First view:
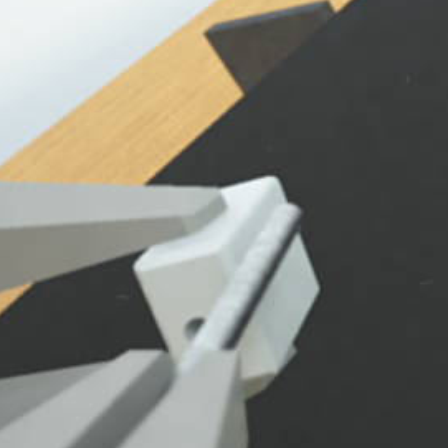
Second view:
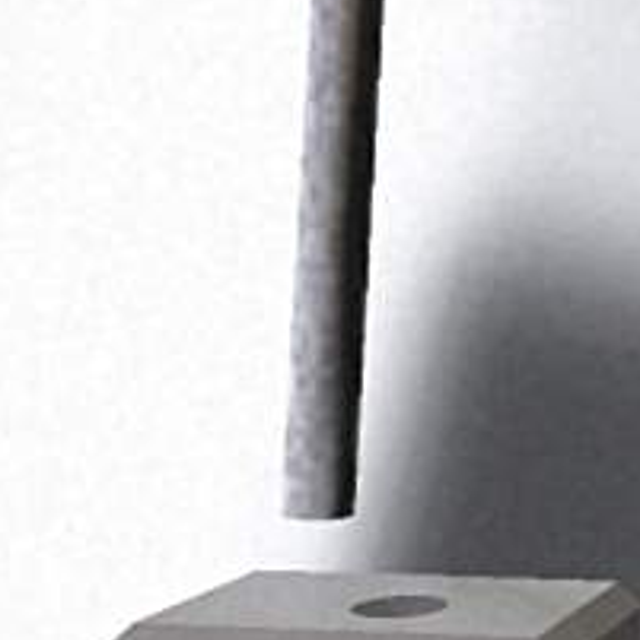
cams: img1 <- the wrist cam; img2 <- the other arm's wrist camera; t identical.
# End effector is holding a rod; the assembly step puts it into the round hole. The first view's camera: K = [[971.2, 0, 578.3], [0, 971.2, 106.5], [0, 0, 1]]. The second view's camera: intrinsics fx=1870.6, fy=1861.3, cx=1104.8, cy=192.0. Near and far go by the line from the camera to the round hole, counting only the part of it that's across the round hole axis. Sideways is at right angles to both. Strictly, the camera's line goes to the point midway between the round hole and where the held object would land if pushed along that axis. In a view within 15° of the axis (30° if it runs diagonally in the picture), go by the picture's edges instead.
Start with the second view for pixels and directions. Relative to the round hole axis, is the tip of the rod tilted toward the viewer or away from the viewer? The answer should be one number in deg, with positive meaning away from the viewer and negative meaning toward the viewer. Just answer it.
2

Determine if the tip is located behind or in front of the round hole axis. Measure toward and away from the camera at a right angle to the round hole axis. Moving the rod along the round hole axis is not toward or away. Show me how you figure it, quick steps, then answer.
The second view: tip at (317, 513), round hole at (400, 606)
The first view: tip at (288, 217), round hole at (200, 332)
Let g be the gap along the axis, d the offset away from the second view's camera, and s the offset to the right in the second view
s ≈ -5.3 mm
In the second view it looks 7.2 mm out along the axis: 0.97 g + 0.23 d = 7.2
In the first view it looks -22.7 mm out along the axis: 0.56 g - 0.81 d + 0.18 s = -22.7
Solving: g = 0.9 mm, d = 27.5 mm
=> Behind

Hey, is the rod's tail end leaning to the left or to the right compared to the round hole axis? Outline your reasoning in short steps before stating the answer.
Tip at (317, 513)
30 mm back along its center line: (341, 114)
If it were straight, that would be at (320, 113)
The difference has a component of 20.7 px to the right
At about 14.58 px/mm, that's 20.7 / 14.58 = 1.4 mm
Its tail end leans asin(1.4 / 30) = 3° that way, so its tip points to the left
=> Right
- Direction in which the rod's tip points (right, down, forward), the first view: [-0.03, -0.33, 0.94]
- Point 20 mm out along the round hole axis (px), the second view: (403, 286)
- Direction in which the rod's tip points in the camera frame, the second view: [-0.07, 1.00, 0.04]
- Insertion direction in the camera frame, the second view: [-0.02, 1.00, 0.02]
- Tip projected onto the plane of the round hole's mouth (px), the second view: (317, 525)
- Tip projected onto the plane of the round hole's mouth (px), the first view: (289, 215)

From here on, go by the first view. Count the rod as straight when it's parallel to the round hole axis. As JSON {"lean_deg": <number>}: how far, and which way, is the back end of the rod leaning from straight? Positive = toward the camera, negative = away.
{"lean_deg": -2}

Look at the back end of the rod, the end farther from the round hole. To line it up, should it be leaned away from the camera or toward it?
Toward it
